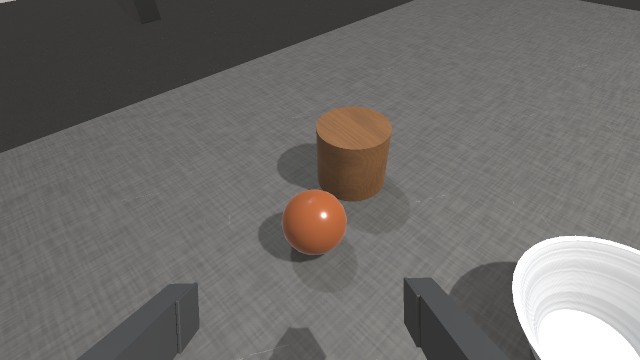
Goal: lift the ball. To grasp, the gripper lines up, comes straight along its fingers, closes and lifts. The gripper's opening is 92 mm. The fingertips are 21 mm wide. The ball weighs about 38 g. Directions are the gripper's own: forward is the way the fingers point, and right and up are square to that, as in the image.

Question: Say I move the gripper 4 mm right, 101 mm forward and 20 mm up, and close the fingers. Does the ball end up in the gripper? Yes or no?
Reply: Yes
